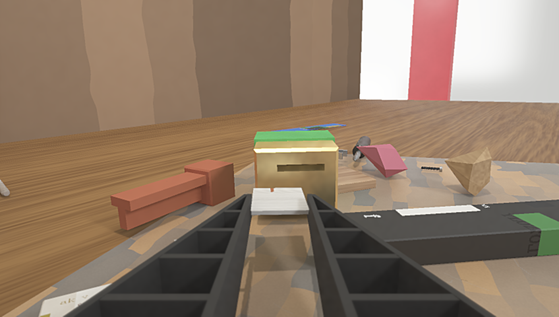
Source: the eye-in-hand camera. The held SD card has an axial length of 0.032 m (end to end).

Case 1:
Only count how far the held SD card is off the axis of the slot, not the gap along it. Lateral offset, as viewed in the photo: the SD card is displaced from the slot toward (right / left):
Left

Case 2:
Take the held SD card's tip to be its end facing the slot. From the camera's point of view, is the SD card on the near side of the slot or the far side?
The far side.

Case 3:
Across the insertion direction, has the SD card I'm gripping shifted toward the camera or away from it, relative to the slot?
It has shifted away from the camera.

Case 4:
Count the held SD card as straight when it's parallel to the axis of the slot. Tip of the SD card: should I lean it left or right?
Right.

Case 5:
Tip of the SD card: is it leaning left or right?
Left.

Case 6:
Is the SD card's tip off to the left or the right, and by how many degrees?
The left, 2.5°
